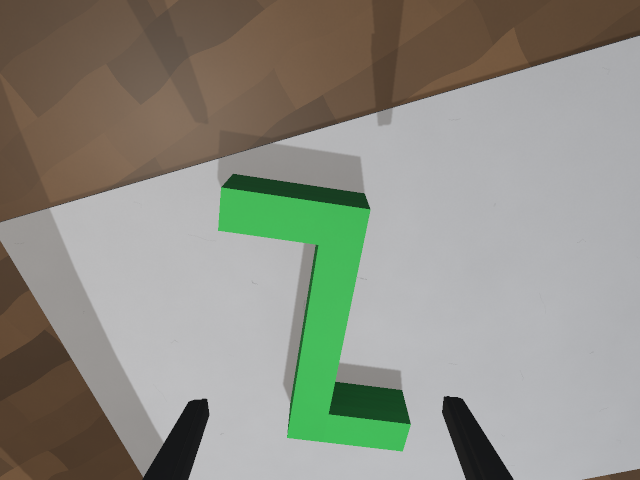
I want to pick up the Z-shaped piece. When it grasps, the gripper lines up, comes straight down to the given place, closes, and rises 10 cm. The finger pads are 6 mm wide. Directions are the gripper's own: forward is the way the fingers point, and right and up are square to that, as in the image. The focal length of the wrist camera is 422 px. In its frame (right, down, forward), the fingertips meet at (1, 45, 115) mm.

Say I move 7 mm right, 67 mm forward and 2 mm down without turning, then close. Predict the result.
The fingers miss it, and close on air.
